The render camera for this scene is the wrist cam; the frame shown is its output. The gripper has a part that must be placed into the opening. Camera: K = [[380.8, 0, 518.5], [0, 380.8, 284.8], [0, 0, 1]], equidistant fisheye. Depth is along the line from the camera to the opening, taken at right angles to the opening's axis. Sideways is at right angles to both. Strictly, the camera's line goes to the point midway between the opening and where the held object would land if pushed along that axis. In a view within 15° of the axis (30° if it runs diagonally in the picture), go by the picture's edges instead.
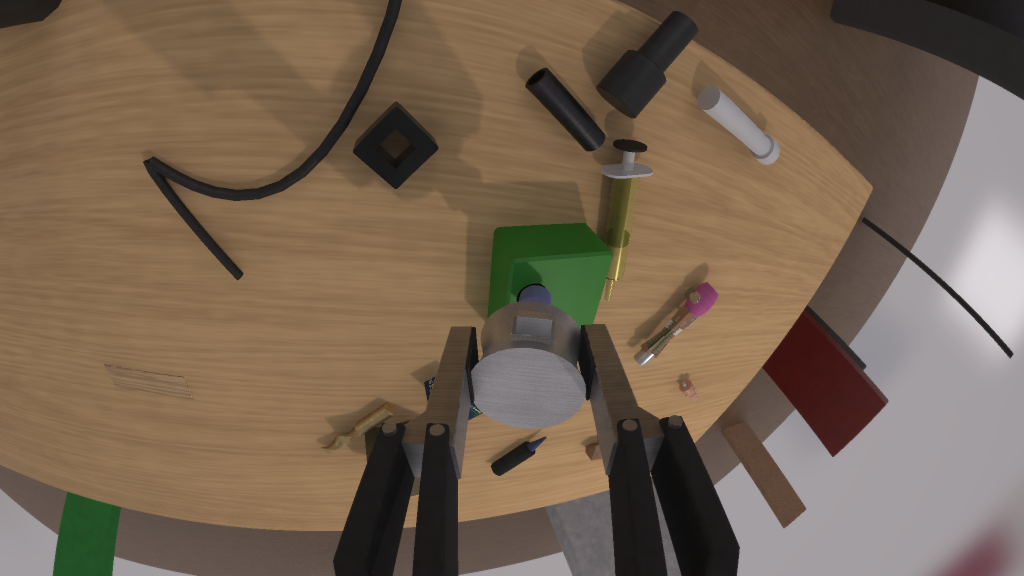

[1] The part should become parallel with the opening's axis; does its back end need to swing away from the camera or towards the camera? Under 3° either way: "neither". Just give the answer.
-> Away
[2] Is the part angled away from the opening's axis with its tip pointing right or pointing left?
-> Right
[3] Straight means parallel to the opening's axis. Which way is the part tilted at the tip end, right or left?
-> Right
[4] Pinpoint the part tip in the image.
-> (535, 298)
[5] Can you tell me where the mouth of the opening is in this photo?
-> (532, 296)
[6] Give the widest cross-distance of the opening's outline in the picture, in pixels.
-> 32 px
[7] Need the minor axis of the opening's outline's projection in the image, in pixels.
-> 23 px
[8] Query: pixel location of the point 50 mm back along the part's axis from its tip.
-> (529, 362)
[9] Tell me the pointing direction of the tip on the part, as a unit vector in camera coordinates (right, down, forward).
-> [0.09, -0.51, 0.86]
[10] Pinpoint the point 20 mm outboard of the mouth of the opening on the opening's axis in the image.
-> (544, 320)
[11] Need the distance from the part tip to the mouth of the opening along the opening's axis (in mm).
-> 4.7 mm
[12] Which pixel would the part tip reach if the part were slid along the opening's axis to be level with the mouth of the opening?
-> (533, 293)
